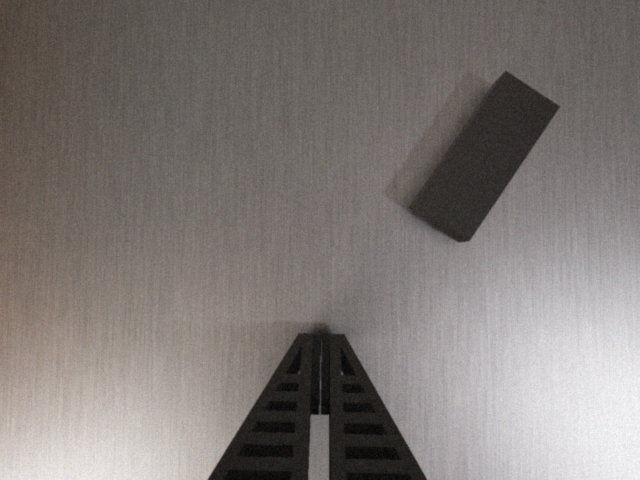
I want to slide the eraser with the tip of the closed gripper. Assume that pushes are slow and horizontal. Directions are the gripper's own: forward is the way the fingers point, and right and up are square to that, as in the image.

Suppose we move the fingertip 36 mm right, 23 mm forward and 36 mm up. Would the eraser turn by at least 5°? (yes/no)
no

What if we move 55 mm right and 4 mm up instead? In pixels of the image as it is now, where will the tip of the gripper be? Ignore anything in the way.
(497, 334)

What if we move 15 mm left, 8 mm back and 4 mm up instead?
(270, 349)

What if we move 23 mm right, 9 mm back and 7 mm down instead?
(395, 379)
